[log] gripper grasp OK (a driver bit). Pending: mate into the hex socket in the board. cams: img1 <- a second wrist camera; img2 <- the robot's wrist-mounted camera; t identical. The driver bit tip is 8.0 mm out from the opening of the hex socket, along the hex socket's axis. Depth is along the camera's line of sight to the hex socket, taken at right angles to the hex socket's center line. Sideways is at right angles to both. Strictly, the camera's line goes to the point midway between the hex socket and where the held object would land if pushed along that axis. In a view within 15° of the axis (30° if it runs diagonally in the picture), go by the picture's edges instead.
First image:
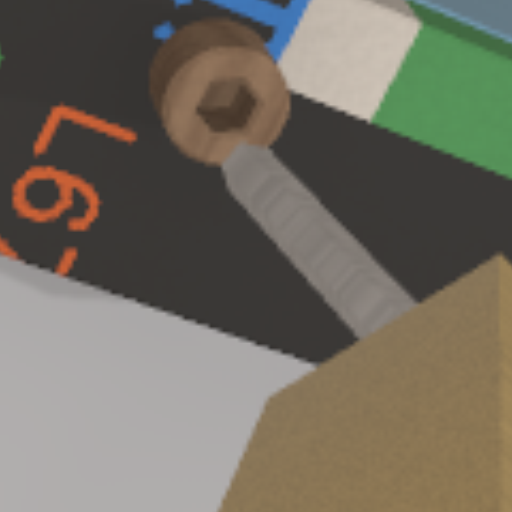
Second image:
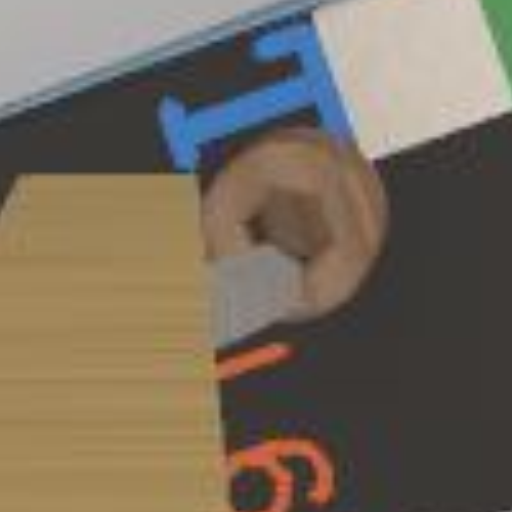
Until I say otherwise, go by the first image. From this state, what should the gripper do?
Tilt the driver bit's tail end 6° to the left and 5° further from the camera, pivoting on its tip. Twist it 19° anticlockwise, as seen from its tail end. Move the driver bit 1 mm to the right and 1 mm nearer to the camera. Then guide it straight in.
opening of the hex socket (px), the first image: (227, 108)
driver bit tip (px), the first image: (246, 167)
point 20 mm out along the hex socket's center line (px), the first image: (294, 233)
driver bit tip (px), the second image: (267, 284)
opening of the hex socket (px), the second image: (285, 233)
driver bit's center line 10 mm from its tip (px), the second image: (222, 303)
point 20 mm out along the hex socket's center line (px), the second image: (217, 322)
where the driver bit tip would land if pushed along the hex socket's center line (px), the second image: (291, 251)
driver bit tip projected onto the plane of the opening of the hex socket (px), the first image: (222, 120)
